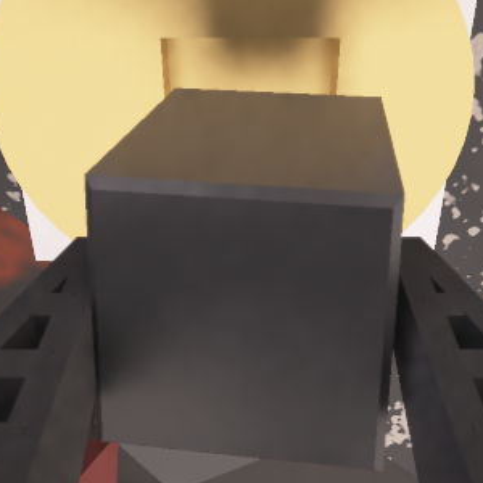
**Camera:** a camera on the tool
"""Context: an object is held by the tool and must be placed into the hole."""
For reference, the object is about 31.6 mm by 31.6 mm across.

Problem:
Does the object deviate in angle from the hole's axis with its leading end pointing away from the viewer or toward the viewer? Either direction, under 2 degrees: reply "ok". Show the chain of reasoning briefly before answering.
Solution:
If it were straight, the object would be seen about 35° from end-on
It's seen about 21° from end-on
Its rear end leans 35 - 21 = 14° toward the viewer, so its leading end points away from the viewer
=> Away

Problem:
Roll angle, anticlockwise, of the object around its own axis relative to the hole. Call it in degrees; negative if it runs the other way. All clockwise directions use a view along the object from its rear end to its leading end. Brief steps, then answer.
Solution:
Across its leading end, its midline runs from (184, 181) to (367, 192)
Matched to the hole, that would run from (184, 181) to (367, 192)
So it's rolled about 0°
=> 0

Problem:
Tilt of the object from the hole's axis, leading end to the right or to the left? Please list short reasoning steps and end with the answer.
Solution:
Leading end at (274, 186)
30 mm back along its center line: (251, 275)
If it were straight, that would be at (282, 329)
The difference has a component of 29.3 px to the left
At about 8.28 px/mm, that's 29.3 / 8.28 = 3.5 mm
Its rear end leans asin(3.5 / 30) = 7° that way, so its leading end points to the right
=> Right

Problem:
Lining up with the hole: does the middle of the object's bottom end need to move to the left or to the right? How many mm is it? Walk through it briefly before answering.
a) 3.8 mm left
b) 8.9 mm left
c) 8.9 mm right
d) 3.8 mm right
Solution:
Leading end at (274, 186), hole at (250, 116)
Gap along the axis ≈ 23.0 mm
Pushed straight in, it lands at (270, 115)
Its miss has a component of 20.3 px to the right
Scale that way ≈ 5.29 px/mm
Offset = 20.3 / 5.29 = 3.8 mm
=> a
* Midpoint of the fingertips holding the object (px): (248, 260)
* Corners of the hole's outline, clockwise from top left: (160, 37), (340, 37), (330, 185), (170, 185)
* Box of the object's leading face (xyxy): [183, 93, 373, 276]
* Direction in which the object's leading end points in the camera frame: [0.13, -0.25, 0.96]
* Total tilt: 16 degrees
